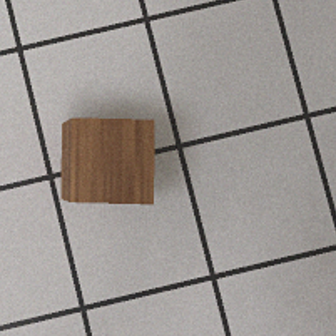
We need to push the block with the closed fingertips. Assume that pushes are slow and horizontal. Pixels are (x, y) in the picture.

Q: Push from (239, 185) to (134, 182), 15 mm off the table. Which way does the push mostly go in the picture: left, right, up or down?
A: left

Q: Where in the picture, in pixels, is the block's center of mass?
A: (105, 161)

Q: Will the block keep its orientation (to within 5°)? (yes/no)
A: no
